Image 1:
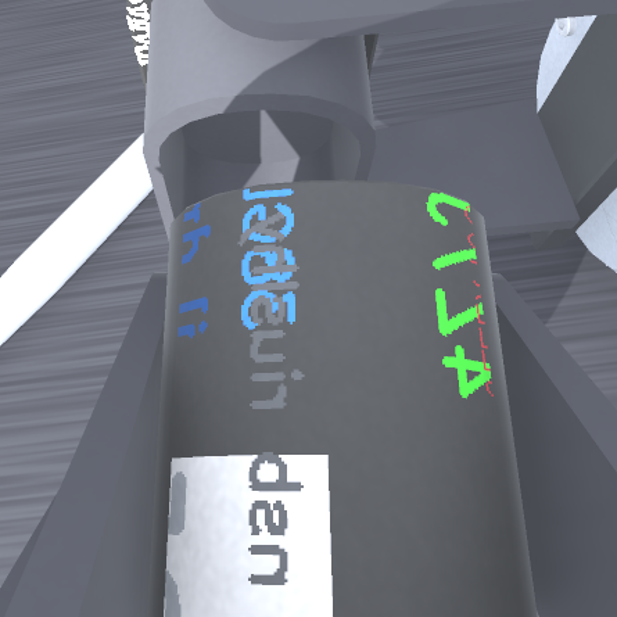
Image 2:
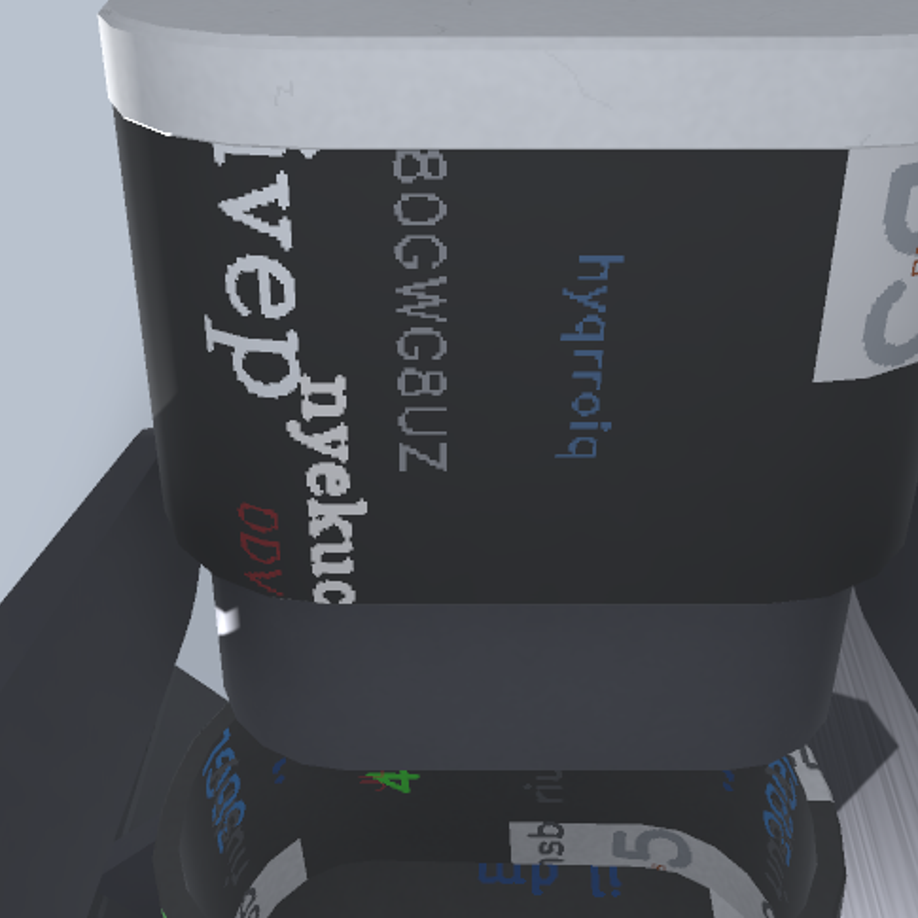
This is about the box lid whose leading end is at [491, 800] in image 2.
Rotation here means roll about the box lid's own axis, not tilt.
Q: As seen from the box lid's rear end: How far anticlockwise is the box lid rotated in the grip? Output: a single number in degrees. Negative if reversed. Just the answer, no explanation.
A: 4
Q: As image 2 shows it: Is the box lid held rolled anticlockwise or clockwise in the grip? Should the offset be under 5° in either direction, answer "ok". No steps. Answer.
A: ok
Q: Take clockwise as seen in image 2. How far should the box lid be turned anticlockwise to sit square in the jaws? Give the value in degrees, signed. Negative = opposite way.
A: 4
